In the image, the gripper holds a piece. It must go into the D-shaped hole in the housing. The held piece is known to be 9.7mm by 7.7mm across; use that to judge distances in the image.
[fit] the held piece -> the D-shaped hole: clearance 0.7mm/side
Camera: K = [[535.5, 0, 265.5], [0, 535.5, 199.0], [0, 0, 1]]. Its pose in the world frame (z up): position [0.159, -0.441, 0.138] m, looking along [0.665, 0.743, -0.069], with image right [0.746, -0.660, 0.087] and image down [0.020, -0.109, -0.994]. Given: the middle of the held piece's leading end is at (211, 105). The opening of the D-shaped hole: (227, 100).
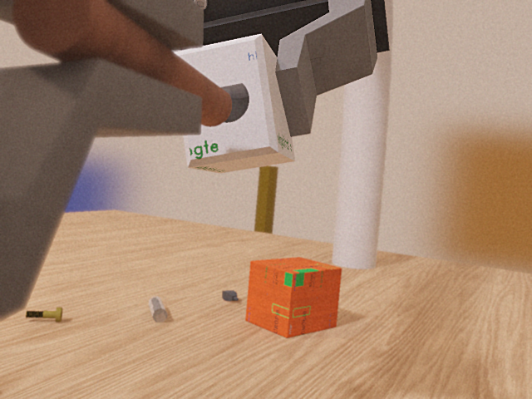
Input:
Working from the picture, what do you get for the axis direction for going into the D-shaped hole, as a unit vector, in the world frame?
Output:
[0.80, 0.60, -0.05]
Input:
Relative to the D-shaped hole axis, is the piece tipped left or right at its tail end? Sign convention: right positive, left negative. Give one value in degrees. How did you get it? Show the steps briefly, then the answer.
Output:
Tip at (211, 105)
50 mm back along its center line: (102, 41)
If it were straight, that would be at (102, 41)
The difference has a component of 0.0 px left
At about 6.85 px/mm, that's 0.0 / 6.85 = 0.0 mm
Its tail end leans asin(0.0 / 50) = 0° that way
Final answer: 0
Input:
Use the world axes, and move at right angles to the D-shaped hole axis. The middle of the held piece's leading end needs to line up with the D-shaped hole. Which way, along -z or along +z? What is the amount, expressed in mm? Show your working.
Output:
Move right ≈ 1.1 mm, along [0.60, -0.79, 0.10]
Move down in the image ≈ -3.0 mm, along [0.02, -0.11, -0.99]
z: 1.1 × 0.1 + -3.0 × -0.99 = 3.1 mm
Final answer: +z, 3.1 mm
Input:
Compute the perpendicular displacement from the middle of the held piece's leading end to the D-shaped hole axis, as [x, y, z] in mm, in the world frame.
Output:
[0.6, -0.5, 3.1]
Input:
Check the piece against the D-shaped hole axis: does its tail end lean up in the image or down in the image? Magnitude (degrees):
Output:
0°
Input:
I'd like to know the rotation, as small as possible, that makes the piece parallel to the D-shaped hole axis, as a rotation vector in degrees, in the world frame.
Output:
[0, 0, 0]
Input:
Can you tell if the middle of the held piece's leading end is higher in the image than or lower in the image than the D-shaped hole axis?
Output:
lower
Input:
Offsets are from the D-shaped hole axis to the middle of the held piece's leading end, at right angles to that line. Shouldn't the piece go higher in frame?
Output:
Yes
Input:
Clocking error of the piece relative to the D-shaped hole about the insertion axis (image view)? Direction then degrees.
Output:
CW 12 deg
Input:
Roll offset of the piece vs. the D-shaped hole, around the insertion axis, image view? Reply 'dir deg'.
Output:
cw 12
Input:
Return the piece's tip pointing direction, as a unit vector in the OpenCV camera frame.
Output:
[0.19, 0.00, 0.98]
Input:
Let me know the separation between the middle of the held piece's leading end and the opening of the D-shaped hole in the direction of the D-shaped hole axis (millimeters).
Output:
9.9 mm
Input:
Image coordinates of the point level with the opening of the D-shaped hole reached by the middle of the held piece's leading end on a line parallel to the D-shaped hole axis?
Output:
(223, 112)
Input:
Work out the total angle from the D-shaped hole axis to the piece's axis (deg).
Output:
0°
